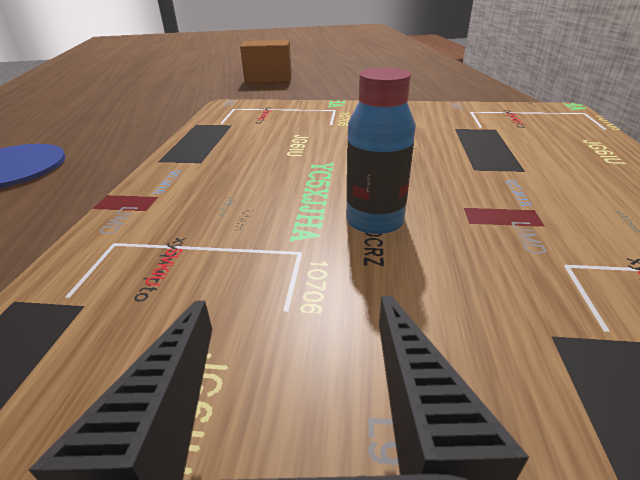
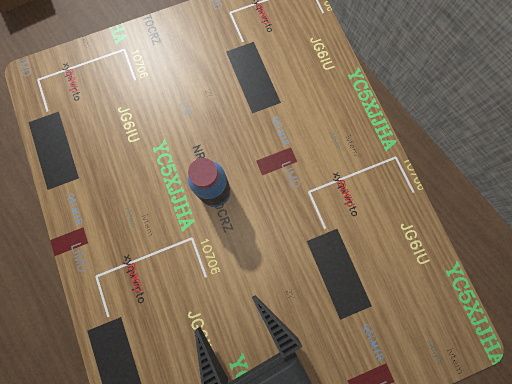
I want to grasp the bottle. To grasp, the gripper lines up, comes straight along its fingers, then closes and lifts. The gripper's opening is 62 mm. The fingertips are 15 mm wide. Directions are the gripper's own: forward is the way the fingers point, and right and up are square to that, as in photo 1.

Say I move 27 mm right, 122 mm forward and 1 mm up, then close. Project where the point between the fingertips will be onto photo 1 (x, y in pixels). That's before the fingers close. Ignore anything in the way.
[346, 165]

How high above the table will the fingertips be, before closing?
42 mm

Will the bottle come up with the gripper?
No.

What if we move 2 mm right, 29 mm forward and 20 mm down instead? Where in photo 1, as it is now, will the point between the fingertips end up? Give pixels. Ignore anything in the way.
[303, 298]

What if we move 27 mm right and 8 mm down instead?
[367, 325]

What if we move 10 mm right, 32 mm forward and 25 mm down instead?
[321, 300]

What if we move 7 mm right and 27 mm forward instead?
[314, 265]

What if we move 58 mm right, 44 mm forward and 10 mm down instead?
[424, 257]

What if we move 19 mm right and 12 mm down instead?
[346, 334]

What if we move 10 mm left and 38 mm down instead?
[275, 377]
